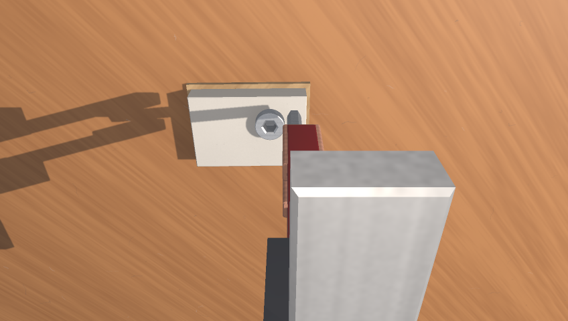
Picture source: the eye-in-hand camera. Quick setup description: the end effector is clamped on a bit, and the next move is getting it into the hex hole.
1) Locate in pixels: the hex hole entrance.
(269, 127)

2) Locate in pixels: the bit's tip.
(294, 116)

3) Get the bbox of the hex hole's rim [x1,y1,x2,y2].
[263, 121, 276, 132]

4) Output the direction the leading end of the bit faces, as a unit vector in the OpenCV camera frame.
[0.01, -0.38, 0.93]

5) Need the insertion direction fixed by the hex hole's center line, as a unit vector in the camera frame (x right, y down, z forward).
[-0.01, -0.52, 0.85]

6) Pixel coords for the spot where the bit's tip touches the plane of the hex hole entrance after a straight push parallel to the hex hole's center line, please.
(293, 108)

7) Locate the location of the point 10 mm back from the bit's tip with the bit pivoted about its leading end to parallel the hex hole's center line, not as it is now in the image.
(294, 124)

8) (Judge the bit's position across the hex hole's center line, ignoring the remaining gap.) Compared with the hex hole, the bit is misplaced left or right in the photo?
Right

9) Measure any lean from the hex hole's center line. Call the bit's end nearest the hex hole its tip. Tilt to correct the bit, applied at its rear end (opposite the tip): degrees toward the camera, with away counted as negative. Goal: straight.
-9°

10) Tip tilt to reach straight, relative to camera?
9° toward the camera.

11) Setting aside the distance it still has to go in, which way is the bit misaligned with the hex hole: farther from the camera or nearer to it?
Nearer

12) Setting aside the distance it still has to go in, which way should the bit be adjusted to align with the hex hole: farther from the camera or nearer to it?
Farther
